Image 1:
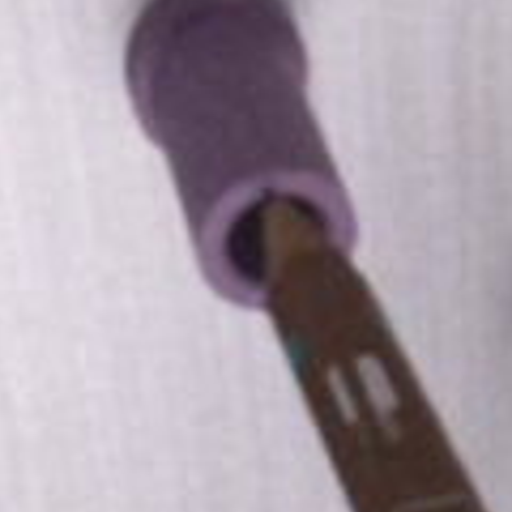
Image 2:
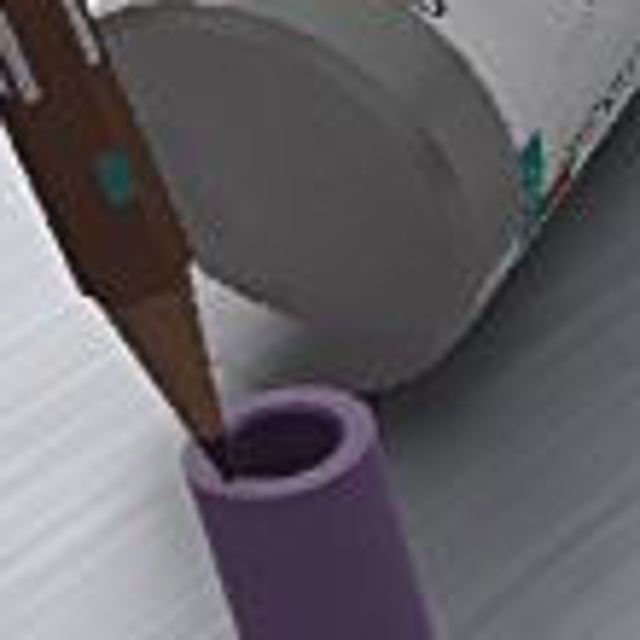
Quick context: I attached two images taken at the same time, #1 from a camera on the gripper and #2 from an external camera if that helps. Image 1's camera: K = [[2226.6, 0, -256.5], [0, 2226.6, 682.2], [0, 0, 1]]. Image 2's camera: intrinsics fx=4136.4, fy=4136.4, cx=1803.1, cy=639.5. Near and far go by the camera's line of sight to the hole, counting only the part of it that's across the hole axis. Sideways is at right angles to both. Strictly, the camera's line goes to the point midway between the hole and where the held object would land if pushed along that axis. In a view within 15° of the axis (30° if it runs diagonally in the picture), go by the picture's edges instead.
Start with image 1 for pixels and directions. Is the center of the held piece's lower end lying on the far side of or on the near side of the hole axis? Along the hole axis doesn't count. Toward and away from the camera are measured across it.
near side

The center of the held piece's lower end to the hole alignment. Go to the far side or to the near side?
far side

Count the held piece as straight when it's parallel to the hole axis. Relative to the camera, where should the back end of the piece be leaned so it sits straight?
Away from the camera

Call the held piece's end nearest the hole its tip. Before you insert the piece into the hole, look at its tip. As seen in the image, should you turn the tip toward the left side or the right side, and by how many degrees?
The right side, 2 degrees
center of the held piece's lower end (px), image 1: x=267, y=190
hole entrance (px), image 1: x=277, y=241
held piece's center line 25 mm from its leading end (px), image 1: x=316, y=294
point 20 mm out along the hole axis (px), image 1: x=313, y=342
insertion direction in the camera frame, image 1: [0.00, -0.66, 0.75]
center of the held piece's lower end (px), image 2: x=229, y=478
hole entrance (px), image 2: x=278, y=441
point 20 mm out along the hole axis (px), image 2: x=225, y=263
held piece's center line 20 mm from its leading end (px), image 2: x=154, y=311
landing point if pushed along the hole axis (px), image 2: x=229, y=480
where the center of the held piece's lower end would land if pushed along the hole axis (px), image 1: x=266, y=189

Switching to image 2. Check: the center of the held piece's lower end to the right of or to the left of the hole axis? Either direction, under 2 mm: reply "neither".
left

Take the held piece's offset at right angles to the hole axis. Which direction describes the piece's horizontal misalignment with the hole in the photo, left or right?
Left

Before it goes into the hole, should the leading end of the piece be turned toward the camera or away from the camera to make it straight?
toward
